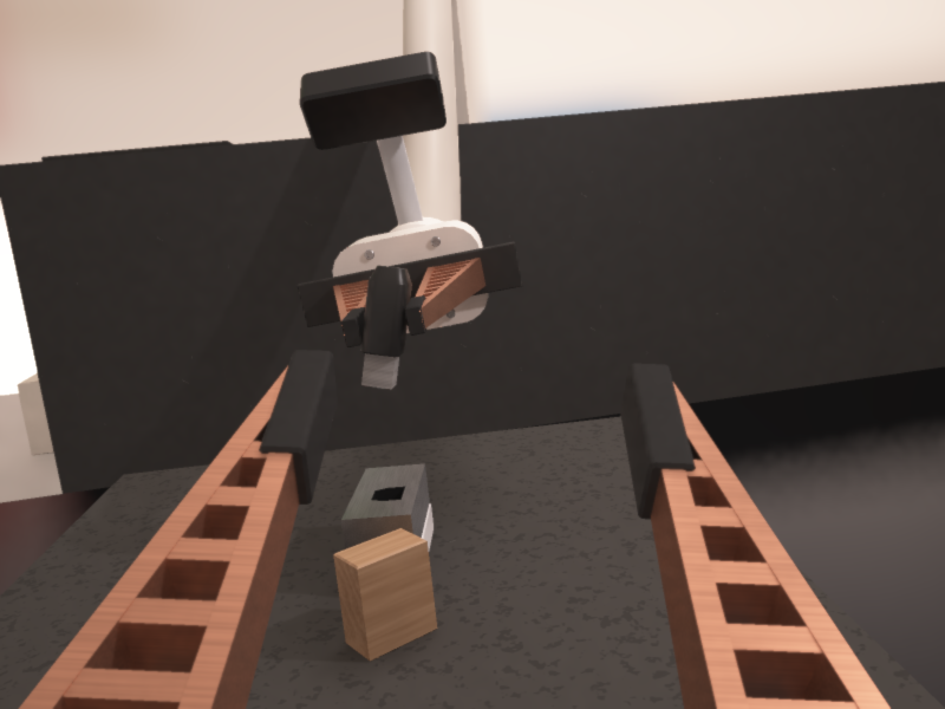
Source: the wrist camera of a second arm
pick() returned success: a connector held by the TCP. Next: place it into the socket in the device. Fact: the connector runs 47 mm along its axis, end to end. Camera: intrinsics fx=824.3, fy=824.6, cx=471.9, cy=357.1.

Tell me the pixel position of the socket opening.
[388, 494]
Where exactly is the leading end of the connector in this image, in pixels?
[378, 385]
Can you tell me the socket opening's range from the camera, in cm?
34.3 cm
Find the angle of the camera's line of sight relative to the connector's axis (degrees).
81
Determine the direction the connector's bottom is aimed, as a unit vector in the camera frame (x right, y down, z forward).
[-0.13, 0.99, 0.11]
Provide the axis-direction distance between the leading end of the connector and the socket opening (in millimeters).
45
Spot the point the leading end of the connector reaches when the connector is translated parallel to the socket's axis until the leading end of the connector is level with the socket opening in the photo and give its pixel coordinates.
[392, 492]
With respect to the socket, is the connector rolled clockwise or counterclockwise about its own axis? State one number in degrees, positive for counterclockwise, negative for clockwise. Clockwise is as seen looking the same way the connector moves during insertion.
0
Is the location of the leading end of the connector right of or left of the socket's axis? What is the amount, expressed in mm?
2 mm right
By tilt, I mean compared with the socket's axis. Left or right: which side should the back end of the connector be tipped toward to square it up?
Left
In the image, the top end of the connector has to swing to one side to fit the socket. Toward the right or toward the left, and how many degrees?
Toward the left, 13°
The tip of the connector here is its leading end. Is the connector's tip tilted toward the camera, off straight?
Yes.
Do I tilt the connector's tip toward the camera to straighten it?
No.
